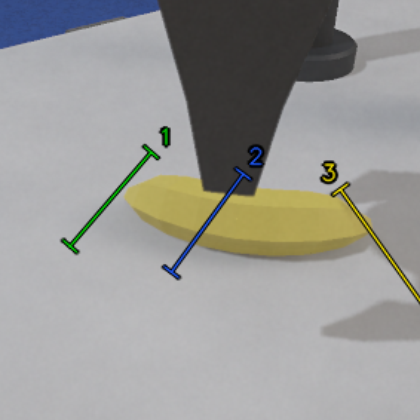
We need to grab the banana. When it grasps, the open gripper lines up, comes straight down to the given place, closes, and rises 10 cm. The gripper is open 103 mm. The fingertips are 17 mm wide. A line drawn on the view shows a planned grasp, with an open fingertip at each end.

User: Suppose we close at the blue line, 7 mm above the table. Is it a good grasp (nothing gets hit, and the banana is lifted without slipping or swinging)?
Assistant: Yes.
